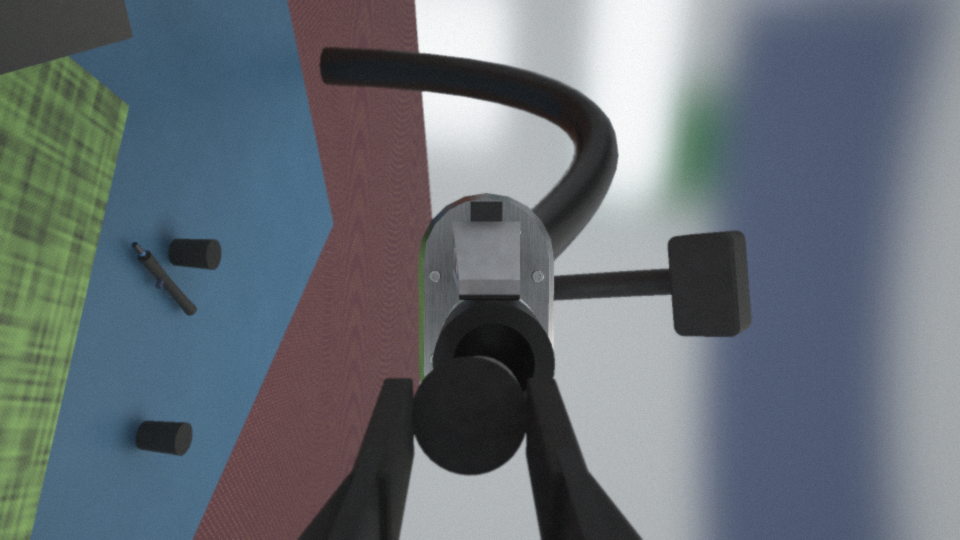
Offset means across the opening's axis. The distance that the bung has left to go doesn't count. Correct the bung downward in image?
No

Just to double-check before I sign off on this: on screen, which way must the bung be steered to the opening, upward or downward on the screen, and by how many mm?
Upward, 4.7 mm

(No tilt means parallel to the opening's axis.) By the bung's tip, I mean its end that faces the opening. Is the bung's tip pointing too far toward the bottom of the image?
Yes

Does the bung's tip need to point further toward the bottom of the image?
No

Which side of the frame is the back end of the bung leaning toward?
Left

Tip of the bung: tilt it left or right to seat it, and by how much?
Left by 3.5°

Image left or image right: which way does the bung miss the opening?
Image left

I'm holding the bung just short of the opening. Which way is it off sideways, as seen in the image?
Left.
